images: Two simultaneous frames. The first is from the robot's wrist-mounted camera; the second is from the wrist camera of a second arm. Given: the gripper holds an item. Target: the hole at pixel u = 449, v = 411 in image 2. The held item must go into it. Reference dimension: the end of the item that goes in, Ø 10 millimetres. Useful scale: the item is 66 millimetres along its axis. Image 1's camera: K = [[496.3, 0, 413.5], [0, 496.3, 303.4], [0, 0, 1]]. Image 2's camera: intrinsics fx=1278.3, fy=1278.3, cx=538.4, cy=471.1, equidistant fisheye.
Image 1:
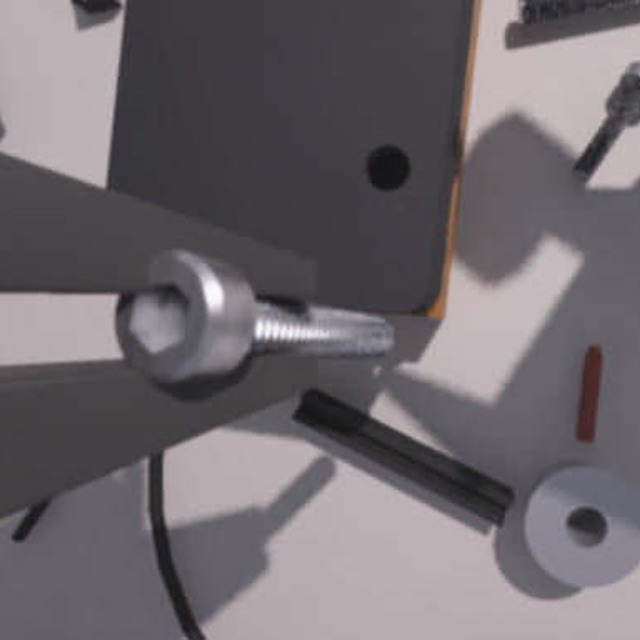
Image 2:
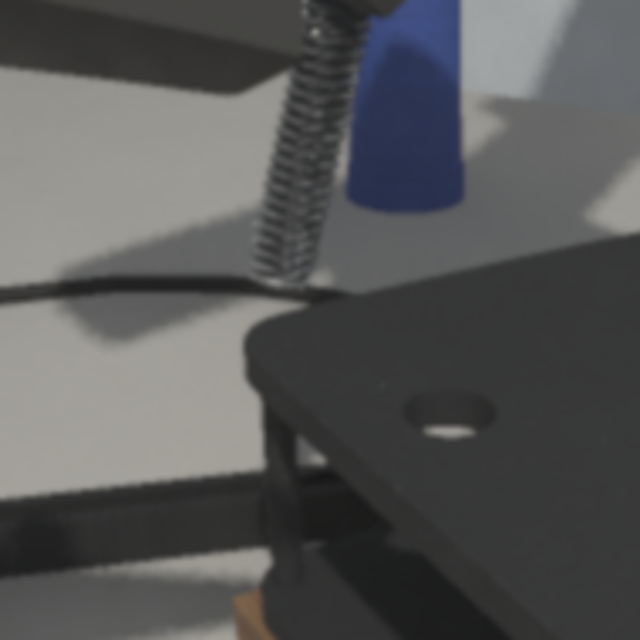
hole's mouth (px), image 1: (387, 168)
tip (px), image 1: (375, 337)
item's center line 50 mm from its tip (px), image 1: (248, 324)
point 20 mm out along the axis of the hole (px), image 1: (371, 141)
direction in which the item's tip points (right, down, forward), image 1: [0.30, 0.10, 0.95]
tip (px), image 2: (278, 275)
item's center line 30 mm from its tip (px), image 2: (323, 74)
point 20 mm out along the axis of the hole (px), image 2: (454, 256)
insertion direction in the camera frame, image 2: [-0.06, 0.85, 0.53]
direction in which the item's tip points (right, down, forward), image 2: [-0.27, 0.84, 0.46]
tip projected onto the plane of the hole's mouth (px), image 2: (279, 292)
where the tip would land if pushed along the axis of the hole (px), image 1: (377, 337)

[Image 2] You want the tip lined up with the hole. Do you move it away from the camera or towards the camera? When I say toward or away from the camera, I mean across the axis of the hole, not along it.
towards

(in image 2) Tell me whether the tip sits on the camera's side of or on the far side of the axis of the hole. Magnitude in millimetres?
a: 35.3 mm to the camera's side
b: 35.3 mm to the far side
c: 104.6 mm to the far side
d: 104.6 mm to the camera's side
b

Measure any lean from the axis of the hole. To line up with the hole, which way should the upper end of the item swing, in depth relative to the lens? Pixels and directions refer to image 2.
Toward the lens

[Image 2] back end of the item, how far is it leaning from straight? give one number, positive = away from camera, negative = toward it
+1.6°

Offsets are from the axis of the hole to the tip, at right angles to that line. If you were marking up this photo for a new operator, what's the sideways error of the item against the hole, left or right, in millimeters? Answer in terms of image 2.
Left, 22.1 mm

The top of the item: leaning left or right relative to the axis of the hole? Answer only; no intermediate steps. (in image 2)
right

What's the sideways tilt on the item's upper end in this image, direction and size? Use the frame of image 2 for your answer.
Right, 12.7°
